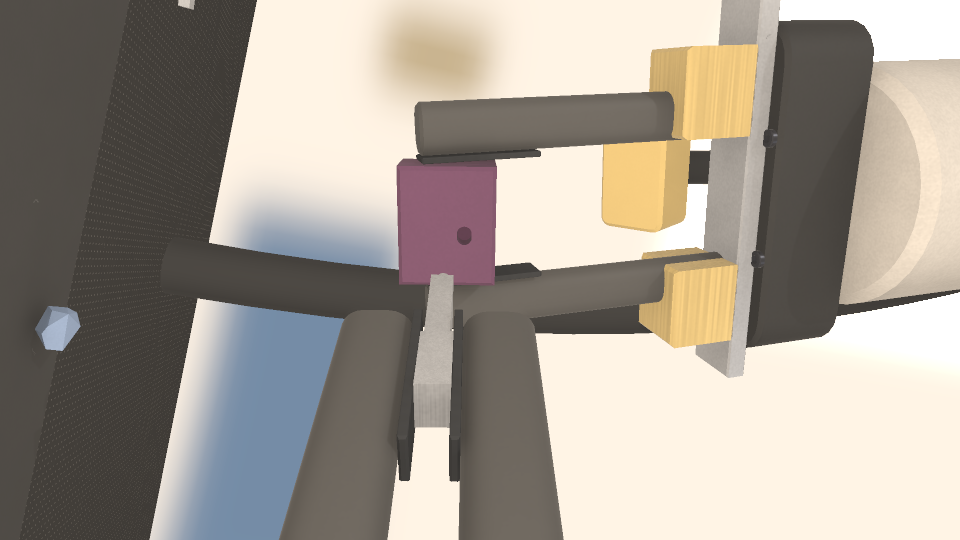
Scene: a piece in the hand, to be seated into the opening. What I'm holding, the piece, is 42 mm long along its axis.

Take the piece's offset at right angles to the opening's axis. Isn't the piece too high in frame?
No

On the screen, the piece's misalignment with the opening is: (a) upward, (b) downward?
(b) downward

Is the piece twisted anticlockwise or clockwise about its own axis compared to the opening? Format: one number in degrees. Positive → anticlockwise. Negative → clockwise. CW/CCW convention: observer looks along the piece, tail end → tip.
-0.5

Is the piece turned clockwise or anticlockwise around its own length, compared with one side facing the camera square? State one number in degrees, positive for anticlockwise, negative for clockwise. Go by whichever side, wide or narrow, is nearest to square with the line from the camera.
4.5

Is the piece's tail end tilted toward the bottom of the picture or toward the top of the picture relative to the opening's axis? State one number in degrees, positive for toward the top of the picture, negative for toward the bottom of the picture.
-9.8

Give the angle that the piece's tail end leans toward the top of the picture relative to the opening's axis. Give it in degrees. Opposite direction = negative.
-9.8

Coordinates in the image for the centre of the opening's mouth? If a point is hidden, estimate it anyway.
(464,235)

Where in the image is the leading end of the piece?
(443,281)

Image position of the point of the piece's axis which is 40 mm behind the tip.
(433,398)

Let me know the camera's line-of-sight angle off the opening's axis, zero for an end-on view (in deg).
13.5°

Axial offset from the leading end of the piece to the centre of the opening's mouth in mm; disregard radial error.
Unclear when looking along the axis: probably 11 to 28 mm. A look from the side would help.

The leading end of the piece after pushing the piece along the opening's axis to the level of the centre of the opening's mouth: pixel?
(447,252)
